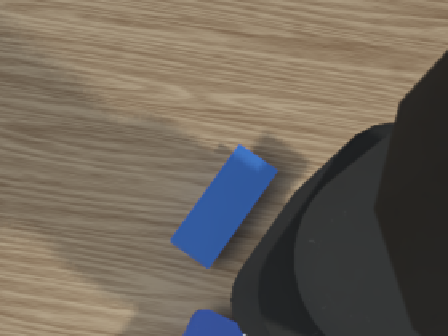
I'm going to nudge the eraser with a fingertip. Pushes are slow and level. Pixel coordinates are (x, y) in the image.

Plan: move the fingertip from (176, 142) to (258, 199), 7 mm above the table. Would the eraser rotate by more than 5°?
Yes.
